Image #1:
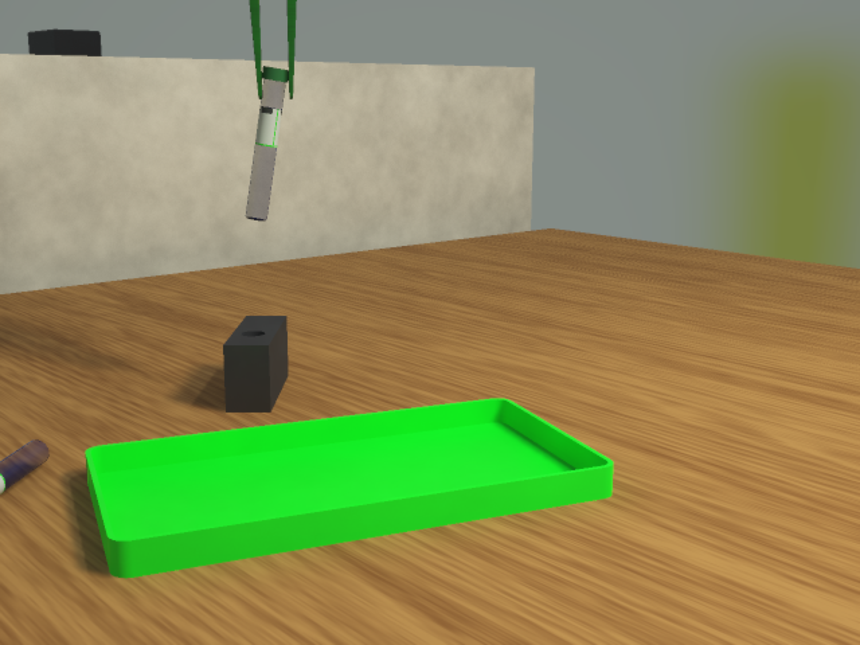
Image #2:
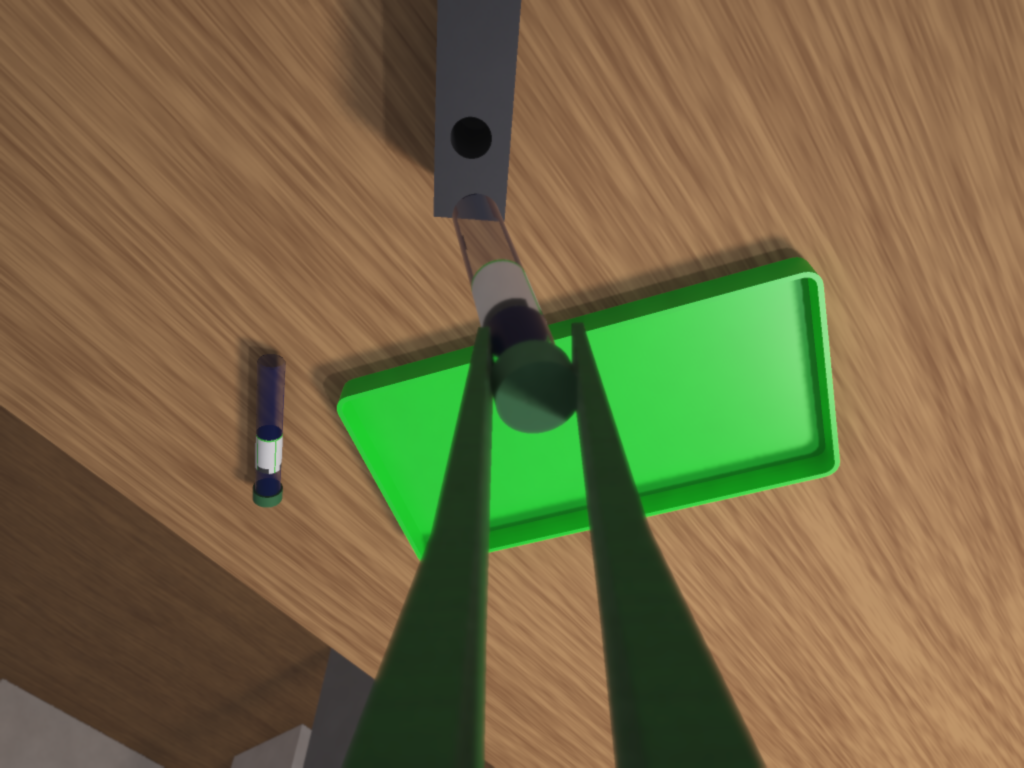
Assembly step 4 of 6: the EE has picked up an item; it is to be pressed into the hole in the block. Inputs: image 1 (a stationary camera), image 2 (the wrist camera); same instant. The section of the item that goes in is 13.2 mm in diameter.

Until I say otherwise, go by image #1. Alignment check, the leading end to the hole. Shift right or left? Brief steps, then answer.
Leading end at [256, 219], hole at [253, 333]
Gap along the axis ≈ 72.4 mm
Pushed straight in, it lands at [259, 334]
Its miss has a component of 7.0 px right
Scale that way ≈ 1.61 px/mm
Offset = 7.0 / 1.61 = 4.3 mm
Final answer: Left
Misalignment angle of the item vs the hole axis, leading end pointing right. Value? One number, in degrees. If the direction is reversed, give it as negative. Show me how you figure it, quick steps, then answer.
Leading end at [256, 219]
50 mm back along its center line: [267, 137]
If it were straight, that would be at [253, 136]
The difference has a component of 13.9 px right
At about 1.68 px/mm, that's 13.9 / 1.68 = 8.3 mm
Its rear end leans asin(8.3 / 50) = 10° that way, so its leading end points left
Final answer: -10
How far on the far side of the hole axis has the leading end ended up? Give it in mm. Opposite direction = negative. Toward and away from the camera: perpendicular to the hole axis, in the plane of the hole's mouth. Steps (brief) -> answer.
Image #1: leading end at [256, 219], hole at [253, 333]
Image #2: leading end at [475, 215], hole at [471, 138]
Let g be the gap along the axis, d the offset away from image #1's camera, and s the offset to the right in image #1
s ≈ 4.3 mm
In image #1 it looks 70.1 mm out along the axis: 0.97 g + 0.22 d = 70.1
In image #2 it looks 20.1 mm out along the axis: 0.27 g - 0.93 d - 0.27 s = 20.1
Solving: g = 72.7 mm, d = -1.8 mm
Final answer: -1.8
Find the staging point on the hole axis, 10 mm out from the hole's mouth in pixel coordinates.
[252, 318]
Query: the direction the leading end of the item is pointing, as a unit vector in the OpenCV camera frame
[-0.17, 0.96, 0.20]
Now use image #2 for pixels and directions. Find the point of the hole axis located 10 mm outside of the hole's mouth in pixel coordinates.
[469, 146]
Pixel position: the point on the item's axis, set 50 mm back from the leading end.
[503, 295]
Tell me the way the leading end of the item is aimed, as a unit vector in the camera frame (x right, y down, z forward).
[-0.17, -0.55, 0.82]
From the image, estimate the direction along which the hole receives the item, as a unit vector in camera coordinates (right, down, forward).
[0.00, -0.55, 0.83]
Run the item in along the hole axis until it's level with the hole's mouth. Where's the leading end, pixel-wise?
[483, 142]
